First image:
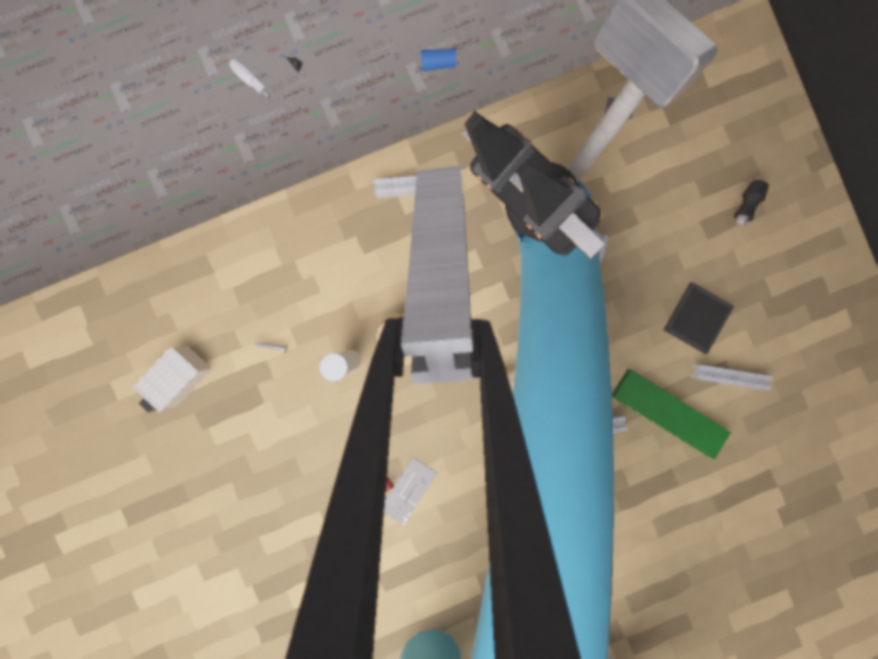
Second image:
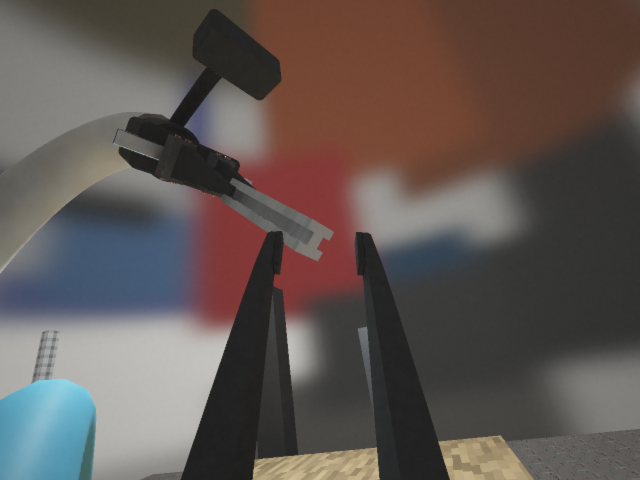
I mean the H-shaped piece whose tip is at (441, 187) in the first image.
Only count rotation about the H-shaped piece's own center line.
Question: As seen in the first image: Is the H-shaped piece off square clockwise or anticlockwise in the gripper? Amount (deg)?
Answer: anticlockwise, 8°
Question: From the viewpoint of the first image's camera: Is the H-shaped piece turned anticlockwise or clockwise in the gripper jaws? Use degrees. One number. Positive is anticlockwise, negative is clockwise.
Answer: 8
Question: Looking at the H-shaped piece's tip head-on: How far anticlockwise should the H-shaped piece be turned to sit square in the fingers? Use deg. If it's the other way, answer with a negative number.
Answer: 8
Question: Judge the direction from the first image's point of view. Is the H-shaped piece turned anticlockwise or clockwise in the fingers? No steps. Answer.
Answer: anticlockwise
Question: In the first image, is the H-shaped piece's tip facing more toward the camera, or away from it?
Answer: away
